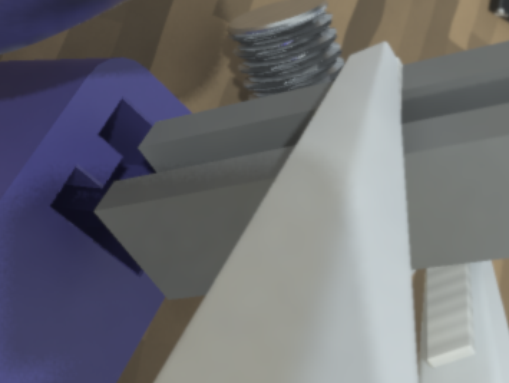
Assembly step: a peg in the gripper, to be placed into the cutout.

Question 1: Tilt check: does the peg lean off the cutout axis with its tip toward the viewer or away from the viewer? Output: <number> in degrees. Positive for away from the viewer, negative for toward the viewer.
-8

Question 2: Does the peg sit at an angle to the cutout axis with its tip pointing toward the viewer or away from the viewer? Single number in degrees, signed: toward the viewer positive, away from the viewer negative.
8

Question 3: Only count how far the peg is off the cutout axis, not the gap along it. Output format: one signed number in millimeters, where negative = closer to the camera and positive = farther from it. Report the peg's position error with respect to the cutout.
-1.7

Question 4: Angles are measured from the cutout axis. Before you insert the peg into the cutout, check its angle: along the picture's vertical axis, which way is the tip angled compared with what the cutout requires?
Down

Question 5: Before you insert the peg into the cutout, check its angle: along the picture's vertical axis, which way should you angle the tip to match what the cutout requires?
Up

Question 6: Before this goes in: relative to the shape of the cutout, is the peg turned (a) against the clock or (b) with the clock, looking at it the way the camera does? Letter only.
b

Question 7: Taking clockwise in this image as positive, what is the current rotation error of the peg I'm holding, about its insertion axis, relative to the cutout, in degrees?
+11°
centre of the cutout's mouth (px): (131, 187)
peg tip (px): (161, 209)
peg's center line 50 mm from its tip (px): (401, 166)
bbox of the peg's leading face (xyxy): [101, 123, 215, 298]
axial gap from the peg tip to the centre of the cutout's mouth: 12.1 mm
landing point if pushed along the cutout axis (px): (121, 204)
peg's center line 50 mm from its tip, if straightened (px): (374, 234)
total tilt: 15 deg
